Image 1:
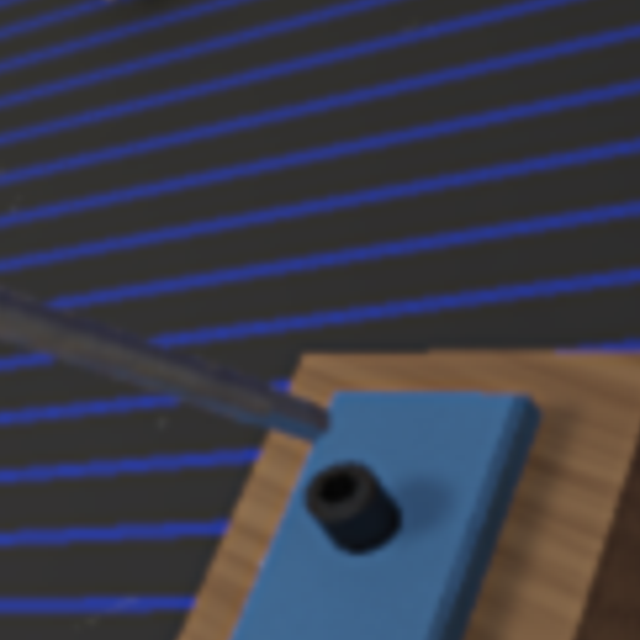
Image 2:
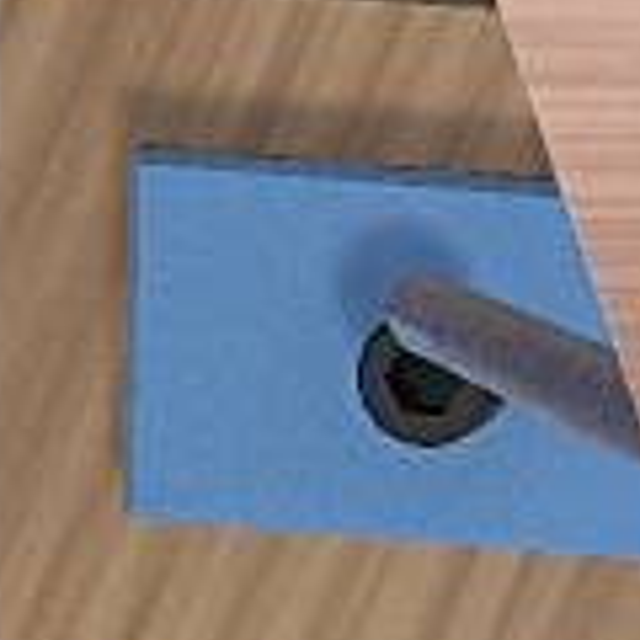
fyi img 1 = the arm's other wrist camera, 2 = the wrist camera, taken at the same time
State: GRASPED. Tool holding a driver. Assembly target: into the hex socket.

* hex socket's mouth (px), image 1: (338, 488)
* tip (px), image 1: (313, 422)
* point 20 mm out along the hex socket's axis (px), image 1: (246, 365)
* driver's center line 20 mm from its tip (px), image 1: (188, 378)
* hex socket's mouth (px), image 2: (423, 379)
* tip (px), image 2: (419, 309)
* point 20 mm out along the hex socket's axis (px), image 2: (343, 417)
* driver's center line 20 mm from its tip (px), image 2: (530, 361)
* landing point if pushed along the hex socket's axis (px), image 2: (472, 289)
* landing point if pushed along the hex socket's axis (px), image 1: (379, 511)
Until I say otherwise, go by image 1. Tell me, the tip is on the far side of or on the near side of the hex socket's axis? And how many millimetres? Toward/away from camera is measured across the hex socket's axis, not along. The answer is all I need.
5.6 mm to the near side
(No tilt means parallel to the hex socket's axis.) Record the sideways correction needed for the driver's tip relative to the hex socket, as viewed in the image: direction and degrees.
Left, 20°
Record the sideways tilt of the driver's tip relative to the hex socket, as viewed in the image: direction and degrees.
Right, 20°
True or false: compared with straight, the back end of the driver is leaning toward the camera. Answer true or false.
true
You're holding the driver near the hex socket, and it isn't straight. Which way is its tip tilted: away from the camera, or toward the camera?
away
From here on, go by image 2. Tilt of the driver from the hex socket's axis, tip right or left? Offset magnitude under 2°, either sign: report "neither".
left
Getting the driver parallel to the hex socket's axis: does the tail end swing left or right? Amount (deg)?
27° left
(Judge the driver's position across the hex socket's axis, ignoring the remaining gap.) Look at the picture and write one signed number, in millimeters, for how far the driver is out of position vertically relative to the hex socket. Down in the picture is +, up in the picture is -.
-5.2 mm
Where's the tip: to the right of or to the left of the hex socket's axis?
right
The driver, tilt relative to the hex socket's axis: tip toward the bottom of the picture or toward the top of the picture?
up
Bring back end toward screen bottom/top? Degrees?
Toward screen top, 3°
